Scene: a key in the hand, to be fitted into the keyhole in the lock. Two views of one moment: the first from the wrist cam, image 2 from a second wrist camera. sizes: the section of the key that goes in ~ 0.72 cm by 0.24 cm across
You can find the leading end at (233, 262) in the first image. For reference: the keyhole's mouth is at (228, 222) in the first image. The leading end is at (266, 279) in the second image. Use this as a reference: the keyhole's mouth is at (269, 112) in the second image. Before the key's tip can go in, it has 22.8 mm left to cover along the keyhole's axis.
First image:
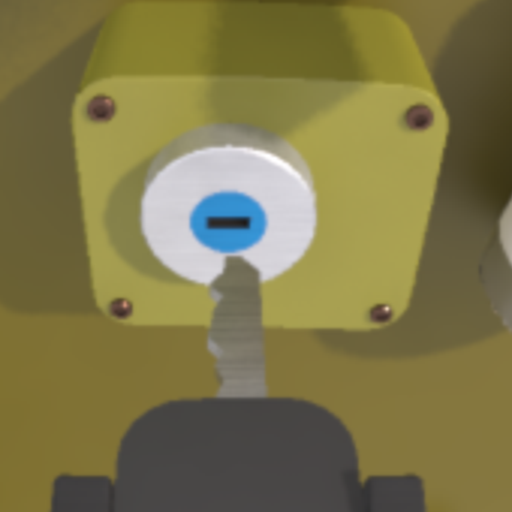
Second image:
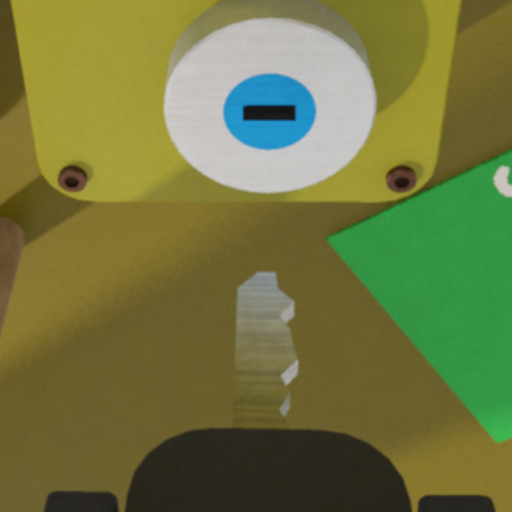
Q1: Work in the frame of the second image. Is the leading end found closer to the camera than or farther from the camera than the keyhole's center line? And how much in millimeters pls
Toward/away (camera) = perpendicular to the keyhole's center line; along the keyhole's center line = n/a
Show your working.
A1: The second image: leading end at (266, 279), keyhole at (269, 112)
The first image: leading end at (233, 262), keyhole at (228, 222)
Let g be the gap along the axis, d the offset away from the second image's camera, and s the offset to the right in the second image
s ≈ -1.2 mm
In the second image it looks 21.3 mm out along the axis: 0.57 g + 0.82 d + 0.01 s = 21.3
In the first image it looks 5.5 mm out along the axis: 0.6 g - 0.8 d + 0.03 s = 5.5
Solving: g = 22.8 mm, d = 10.2 mm
=> 10.2 mm farther
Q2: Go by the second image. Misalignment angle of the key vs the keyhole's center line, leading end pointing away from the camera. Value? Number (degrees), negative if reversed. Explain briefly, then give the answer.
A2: If it were straight, the key would be seen about 45° from end-on
It's seen about 41° from end-on
Its rear end leans 45 - 41 = 4° closer to the camera, so its leading end points farther from the camera
=> 4
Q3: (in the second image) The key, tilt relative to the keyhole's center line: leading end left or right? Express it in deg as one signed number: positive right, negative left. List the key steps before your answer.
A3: Leading end at (266, 279)
30 mm back along its center line: (267, 479)
If it were straight, that would be at (273, 491)
The difference has a component of 5.7 px left
At about 9.94 px/mm, that's 5.7 / 9.94 = 0.6 mm
Its rear end leans asin(0.6 / 30) = 1° that way, so its leading end points right
=> 1
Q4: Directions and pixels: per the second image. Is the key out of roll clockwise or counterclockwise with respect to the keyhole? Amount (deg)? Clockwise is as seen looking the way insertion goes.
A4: 1 deg counterclockwise
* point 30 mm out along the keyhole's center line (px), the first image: (226, 349)
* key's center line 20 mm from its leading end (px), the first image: (235, 373)
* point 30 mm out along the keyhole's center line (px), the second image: (275, 260)
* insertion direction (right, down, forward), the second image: [0.05, -0.58, 0.81]
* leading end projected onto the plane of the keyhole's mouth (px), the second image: (263, 169)
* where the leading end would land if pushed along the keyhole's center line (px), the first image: (234, 173)
